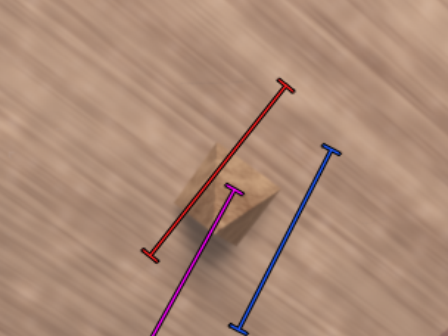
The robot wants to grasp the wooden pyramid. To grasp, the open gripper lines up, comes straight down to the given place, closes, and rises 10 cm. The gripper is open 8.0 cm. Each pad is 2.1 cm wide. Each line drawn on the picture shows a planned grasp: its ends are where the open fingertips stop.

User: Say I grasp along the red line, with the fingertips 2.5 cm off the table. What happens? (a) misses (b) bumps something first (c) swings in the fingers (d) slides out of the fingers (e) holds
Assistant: e
